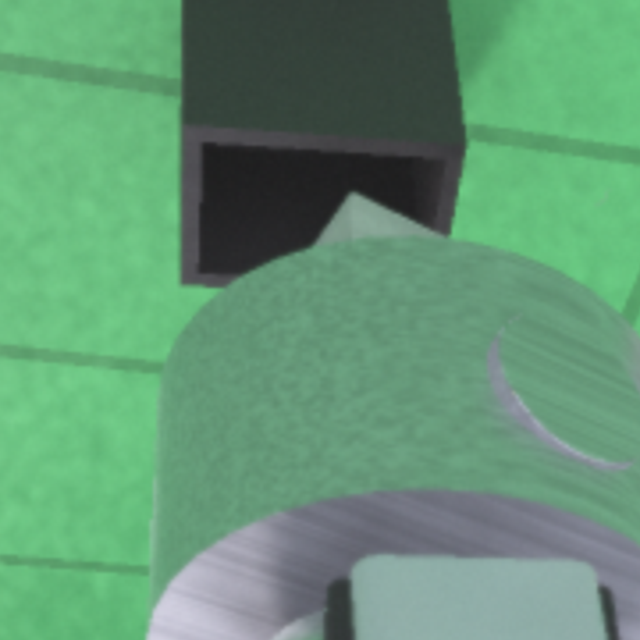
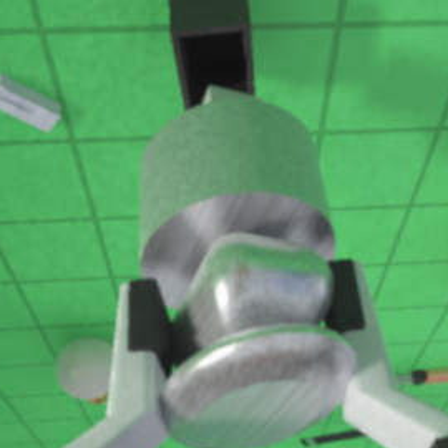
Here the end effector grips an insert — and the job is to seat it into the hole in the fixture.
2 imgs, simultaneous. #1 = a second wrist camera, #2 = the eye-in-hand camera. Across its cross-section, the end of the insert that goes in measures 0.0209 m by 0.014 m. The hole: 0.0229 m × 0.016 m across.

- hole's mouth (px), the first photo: (318, 217)
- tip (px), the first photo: (407, 285)
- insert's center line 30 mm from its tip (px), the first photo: (423, 525)
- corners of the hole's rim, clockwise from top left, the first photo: (201, 142), (446, 158), (424, 286), (197, 273)
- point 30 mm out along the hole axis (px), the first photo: (332, 452)
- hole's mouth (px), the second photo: (216, 72)
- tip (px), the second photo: (222, 121)
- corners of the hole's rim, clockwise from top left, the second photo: (177, 37), (244, 30), (249, 104), (190, 110)
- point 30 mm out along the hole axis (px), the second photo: (222, 160)
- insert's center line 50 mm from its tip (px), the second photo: (240, 280)
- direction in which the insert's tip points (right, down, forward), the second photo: [-0.11, -0.84, 0.53]
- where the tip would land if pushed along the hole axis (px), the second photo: (220, 97)
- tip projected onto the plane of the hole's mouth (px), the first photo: (401, 220)
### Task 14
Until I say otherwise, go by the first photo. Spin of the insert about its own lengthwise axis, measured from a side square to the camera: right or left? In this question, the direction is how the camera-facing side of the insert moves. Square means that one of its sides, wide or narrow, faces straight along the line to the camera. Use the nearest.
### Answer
right
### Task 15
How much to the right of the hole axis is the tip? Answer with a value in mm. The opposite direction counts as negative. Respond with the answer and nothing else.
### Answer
8.1
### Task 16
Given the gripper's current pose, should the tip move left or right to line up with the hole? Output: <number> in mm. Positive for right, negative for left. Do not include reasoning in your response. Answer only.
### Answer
-8.1
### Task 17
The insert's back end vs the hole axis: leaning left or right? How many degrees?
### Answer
left, 1°
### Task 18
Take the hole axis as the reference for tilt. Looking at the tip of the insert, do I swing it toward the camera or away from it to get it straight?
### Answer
Toward
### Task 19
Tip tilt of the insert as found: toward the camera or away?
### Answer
As found, the tip is tilted 2° away from the camera.
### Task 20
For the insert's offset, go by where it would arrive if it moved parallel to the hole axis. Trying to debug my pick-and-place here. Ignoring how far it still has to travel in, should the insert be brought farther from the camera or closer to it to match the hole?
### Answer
Closer
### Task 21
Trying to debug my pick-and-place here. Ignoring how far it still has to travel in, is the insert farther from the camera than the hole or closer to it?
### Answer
Farther
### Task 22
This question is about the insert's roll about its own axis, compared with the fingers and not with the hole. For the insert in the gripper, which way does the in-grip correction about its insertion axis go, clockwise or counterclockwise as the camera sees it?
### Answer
counterclockwise
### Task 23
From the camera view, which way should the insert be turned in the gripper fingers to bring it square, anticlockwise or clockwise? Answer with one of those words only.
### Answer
anticlockwise
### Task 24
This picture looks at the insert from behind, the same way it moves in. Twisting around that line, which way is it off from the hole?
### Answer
Clockwise.
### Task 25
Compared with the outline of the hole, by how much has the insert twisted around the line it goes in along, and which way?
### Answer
Clockwise, 25°.
